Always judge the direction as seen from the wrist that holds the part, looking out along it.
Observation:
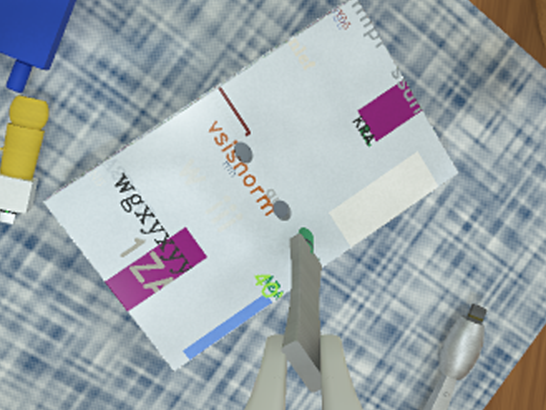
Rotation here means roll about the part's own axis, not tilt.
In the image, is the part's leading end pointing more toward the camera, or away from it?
Away
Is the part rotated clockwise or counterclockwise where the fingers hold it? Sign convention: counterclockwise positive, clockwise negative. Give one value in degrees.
31.4
